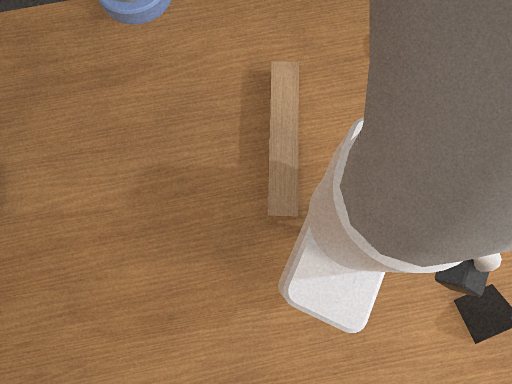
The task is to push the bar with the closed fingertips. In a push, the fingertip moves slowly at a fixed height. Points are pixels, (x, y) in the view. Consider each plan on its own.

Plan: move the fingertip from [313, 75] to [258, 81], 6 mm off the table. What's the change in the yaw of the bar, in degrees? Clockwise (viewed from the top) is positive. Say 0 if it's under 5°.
-27

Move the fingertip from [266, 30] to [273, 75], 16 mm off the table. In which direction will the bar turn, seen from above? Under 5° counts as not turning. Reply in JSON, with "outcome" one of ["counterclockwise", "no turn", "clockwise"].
{"outcome": "no turn"}

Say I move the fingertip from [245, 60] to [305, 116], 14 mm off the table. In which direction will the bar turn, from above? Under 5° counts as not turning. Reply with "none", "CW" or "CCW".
CW

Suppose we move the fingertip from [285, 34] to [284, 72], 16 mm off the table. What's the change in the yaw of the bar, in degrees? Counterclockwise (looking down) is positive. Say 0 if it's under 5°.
0

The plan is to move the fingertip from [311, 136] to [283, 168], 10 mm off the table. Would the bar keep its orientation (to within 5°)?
No

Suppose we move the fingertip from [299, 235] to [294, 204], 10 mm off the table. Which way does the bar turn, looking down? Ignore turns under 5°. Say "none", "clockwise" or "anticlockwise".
none

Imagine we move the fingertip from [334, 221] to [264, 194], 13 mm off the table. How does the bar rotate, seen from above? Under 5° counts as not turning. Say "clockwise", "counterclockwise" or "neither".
clockwise

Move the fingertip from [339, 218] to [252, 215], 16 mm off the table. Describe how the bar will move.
It slides, and turns clockwise by about 25° (seen from above).

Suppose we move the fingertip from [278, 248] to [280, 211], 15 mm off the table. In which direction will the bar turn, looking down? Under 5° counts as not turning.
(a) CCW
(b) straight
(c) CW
b

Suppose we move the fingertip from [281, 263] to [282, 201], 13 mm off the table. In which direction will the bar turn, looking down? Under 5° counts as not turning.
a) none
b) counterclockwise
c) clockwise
a
